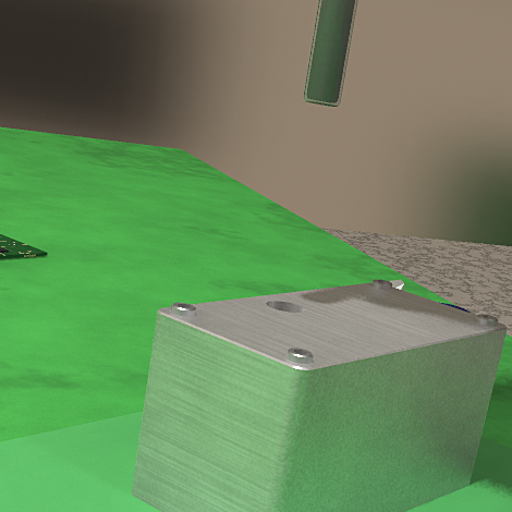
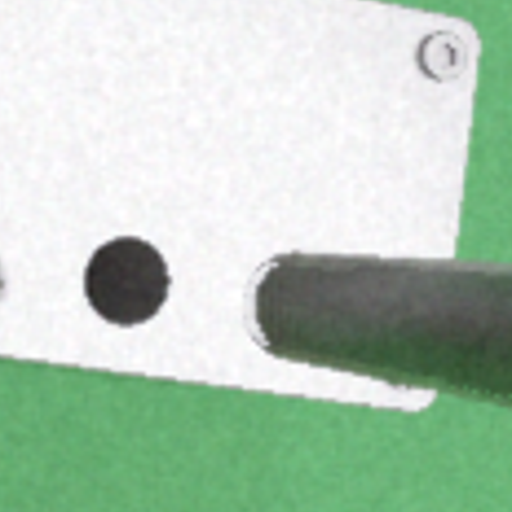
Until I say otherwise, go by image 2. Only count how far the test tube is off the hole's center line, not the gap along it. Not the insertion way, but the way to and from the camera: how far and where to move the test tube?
1.3 mm farther from the camera
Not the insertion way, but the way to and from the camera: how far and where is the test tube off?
1.3 mm too close to the camera
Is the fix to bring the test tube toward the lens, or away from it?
Away from the lens, 1.3 mm.
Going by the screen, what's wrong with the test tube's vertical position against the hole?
It's low
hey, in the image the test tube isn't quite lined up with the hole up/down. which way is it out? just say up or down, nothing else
down
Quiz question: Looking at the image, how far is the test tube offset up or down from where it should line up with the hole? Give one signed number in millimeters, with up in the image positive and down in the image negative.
-1.0 mm
